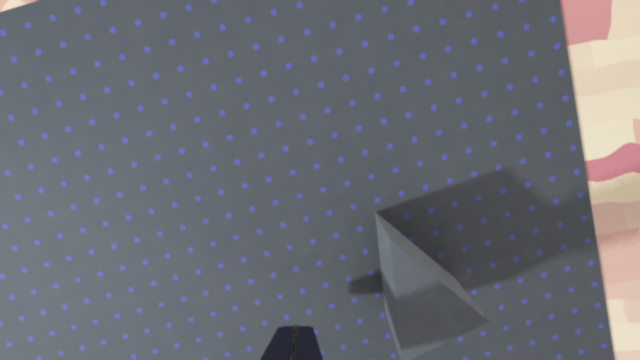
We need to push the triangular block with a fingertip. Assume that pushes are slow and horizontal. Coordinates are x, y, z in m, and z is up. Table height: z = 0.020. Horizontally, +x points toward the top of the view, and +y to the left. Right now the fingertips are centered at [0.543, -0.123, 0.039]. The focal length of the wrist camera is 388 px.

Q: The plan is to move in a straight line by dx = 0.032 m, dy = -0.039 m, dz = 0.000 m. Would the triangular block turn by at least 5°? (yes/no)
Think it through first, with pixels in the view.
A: The push goes from [296, 331] to [400, 251].
In the view, it goes mostly right.
The center of mass is at [415, 286].
The push's line passes above the center of mass.
Pushing right, above the center of mass, turns it clockwise.
Answer: yes
